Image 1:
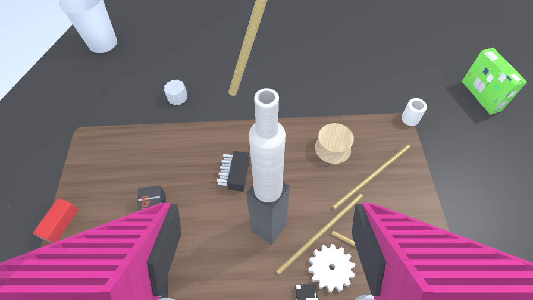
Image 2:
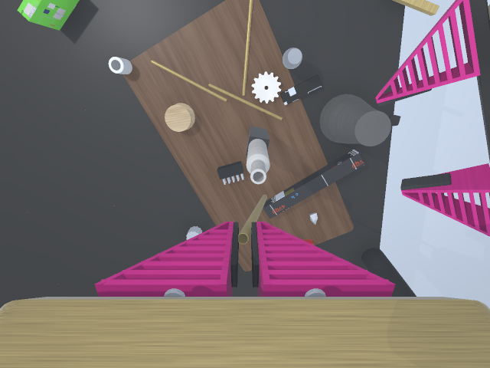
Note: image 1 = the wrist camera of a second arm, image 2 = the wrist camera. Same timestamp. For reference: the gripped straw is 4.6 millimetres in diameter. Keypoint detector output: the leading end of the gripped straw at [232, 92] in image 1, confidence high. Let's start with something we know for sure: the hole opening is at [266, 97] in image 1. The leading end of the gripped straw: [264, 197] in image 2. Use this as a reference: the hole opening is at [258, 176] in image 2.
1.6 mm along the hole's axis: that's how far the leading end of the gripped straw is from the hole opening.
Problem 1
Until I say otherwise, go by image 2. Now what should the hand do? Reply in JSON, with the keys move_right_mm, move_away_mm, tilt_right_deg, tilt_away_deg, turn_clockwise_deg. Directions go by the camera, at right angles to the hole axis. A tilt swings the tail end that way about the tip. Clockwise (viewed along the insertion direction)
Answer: {"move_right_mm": -4.5, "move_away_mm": -18.4, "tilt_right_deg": 5, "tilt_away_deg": 16, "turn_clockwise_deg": 0}
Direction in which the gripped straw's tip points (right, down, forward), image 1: [-0.27, 0.50, 0.82]
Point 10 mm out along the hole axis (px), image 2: [258, 180]
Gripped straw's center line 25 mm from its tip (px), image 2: [262, 201]
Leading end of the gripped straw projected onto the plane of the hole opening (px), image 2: [264, 196]
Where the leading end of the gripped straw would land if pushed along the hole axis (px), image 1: [232, 94]
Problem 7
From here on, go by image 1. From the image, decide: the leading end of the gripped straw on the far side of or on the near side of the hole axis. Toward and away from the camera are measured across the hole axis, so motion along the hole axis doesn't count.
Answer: Far side
